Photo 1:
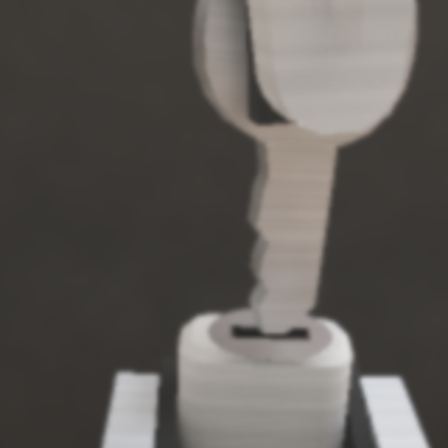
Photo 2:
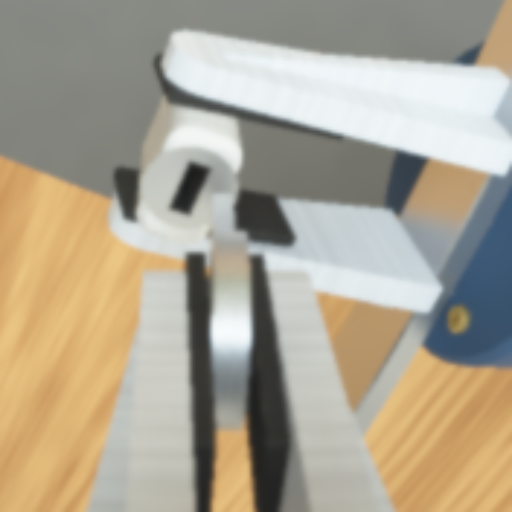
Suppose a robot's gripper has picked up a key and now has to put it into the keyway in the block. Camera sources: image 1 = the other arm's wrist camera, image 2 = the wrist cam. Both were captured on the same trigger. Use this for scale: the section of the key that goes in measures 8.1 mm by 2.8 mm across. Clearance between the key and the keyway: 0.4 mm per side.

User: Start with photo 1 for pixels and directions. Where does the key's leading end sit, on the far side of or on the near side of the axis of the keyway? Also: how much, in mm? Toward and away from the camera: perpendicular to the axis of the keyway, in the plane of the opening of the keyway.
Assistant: near side, 5 mm
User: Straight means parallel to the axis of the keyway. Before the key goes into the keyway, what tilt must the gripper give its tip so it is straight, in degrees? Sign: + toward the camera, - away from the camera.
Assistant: -2.8°
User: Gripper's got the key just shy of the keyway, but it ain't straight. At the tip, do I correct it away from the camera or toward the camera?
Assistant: Away
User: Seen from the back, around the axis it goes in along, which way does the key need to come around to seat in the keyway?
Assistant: Clockwise
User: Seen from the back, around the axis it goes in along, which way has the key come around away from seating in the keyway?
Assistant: Counterclockwise
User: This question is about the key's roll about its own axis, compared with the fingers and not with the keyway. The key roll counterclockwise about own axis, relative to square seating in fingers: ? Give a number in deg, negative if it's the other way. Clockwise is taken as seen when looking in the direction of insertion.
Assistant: -0.1
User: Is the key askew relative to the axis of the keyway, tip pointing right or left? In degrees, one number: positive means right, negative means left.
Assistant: -3.8
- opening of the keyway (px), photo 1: [270, 333]
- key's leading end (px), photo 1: [270, 328]
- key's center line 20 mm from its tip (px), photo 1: [294, 141]
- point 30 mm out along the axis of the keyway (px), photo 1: [286, 64]
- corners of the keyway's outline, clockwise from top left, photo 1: [231, 325], [308, 328], [310, 341], [230, 338]
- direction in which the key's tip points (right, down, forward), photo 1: [-0.11, 0.97, 0.19]
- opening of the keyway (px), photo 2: [189, 188]
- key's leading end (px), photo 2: [220, 210]
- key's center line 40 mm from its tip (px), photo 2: [228, 378]
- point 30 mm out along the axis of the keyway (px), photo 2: [191, 315]
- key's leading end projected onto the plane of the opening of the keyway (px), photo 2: [219, 200]
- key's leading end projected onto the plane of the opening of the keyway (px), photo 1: [268, 351]
